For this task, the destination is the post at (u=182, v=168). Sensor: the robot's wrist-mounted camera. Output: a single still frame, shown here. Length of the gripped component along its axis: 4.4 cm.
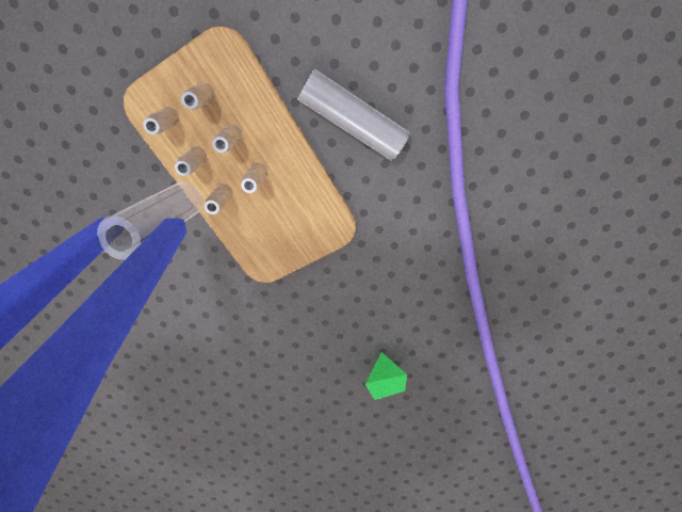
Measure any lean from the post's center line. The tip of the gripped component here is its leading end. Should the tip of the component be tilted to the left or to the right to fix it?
The tip should be tilted to the left.
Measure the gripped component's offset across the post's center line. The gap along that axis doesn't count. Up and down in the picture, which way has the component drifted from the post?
Down
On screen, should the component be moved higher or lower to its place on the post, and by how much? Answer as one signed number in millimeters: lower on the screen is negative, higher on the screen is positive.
+8 mm
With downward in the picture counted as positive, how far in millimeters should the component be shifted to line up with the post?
-8 mm
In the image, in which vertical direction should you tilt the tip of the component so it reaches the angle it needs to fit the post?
Up
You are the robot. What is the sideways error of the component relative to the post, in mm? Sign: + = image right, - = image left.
+4 mm
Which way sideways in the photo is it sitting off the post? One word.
right
